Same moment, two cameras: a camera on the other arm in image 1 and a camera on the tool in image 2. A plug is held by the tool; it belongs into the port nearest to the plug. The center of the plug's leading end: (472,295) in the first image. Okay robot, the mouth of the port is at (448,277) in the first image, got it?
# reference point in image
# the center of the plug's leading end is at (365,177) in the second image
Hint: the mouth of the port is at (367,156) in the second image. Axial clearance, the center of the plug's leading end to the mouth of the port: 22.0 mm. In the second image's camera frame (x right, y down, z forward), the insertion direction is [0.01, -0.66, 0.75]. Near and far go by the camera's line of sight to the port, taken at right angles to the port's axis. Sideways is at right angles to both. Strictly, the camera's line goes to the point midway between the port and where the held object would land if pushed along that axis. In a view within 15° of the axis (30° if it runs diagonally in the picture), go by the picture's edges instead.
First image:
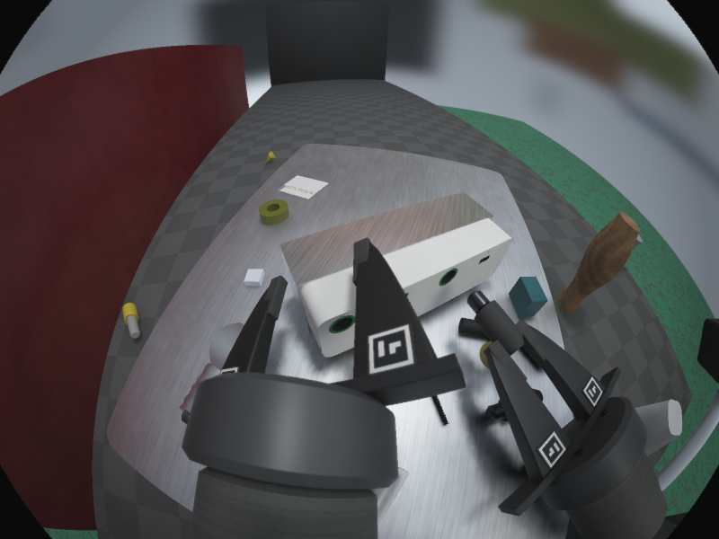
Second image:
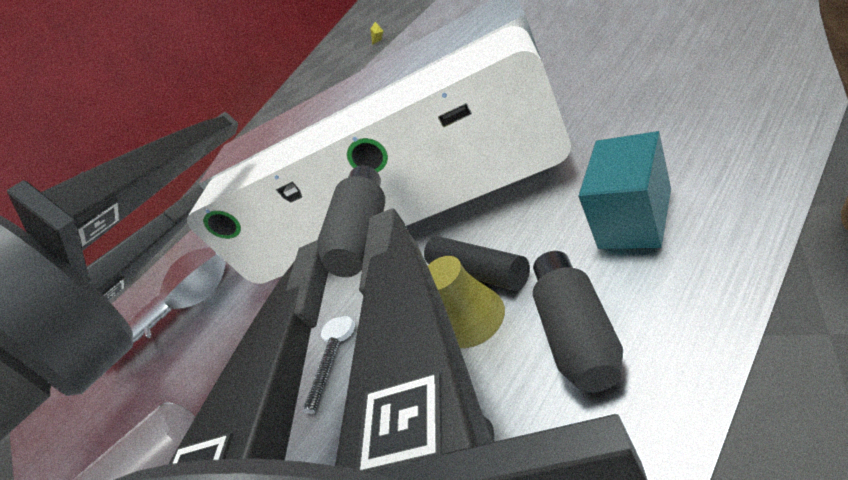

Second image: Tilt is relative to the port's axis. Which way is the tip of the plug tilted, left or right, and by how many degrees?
Right, 2 degrees
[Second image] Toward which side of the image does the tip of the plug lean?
Right
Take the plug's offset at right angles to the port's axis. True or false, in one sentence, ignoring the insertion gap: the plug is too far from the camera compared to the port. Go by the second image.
False, it is not too far from the camera.
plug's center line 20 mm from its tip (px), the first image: (490,316)
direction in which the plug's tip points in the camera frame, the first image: [-0.43, -0.67, 0.61]
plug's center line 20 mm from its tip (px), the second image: (357,208)
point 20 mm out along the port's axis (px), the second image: (362,182)
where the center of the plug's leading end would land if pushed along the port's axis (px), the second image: (371,148)
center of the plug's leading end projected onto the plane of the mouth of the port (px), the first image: (452,273)
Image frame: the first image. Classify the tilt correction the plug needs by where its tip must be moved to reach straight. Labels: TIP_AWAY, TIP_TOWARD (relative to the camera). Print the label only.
TIP_TOWARD
